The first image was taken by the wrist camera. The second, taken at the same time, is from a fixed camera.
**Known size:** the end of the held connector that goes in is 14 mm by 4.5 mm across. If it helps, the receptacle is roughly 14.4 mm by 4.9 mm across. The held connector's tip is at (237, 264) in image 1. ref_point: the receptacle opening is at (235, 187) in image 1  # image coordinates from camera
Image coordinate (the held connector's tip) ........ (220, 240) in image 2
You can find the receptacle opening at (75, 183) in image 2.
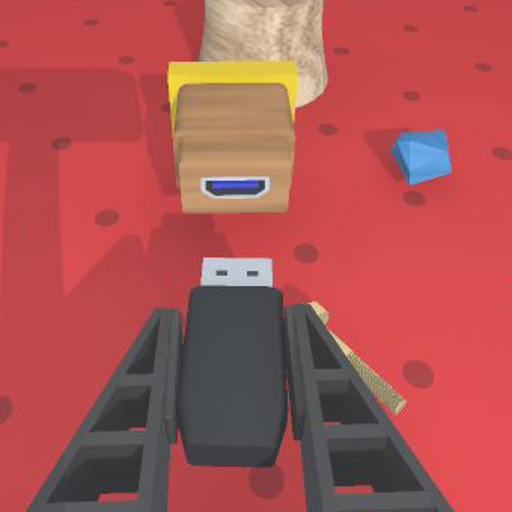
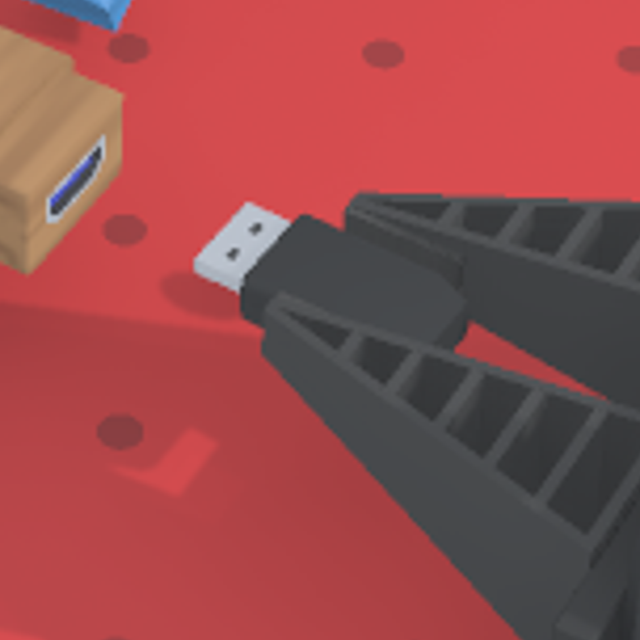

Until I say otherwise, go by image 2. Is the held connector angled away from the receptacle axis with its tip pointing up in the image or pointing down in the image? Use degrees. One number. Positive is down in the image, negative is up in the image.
-1

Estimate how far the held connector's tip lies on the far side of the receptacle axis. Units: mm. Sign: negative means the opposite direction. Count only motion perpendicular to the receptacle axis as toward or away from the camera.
-1

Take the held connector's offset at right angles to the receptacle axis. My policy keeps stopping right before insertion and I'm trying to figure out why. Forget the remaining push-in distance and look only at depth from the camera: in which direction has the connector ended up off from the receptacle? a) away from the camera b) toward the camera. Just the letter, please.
b

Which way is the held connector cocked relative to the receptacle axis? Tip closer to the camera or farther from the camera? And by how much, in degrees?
farther, 3 degrees
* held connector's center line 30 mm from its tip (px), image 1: (232, 404)
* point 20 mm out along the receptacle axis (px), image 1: (237, 250)
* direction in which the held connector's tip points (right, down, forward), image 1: [0.03, -0.59, 0.80]
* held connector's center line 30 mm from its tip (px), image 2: (395, 322)
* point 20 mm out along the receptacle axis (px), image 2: (191, 234)
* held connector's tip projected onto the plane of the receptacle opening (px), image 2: (75, 177)
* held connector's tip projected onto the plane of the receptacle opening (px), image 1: (235, 183)
